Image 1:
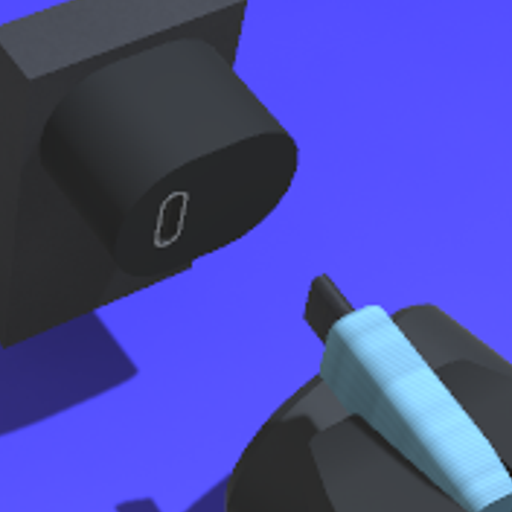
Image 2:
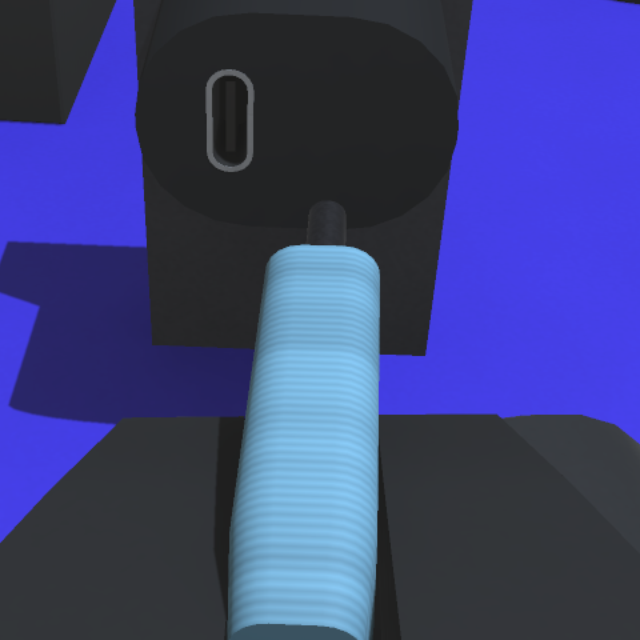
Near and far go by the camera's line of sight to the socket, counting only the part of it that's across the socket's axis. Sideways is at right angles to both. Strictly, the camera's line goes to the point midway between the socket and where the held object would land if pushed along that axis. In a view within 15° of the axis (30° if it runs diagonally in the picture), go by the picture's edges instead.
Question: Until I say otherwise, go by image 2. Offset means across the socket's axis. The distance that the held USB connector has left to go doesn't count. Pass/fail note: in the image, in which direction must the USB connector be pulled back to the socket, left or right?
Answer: Left
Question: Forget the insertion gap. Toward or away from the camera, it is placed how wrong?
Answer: Too much toward the camera
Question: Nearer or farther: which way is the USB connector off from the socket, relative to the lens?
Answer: Nearer
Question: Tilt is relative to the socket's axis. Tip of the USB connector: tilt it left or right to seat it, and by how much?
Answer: Left by 2.1°
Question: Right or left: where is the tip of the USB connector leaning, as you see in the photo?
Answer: right
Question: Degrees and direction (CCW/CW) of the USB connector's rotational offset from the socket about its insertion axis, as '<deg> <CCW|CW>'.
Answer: 2.7 CCW
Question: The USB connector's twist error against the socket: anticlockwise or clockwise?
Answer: The twist error is anticlockwise.
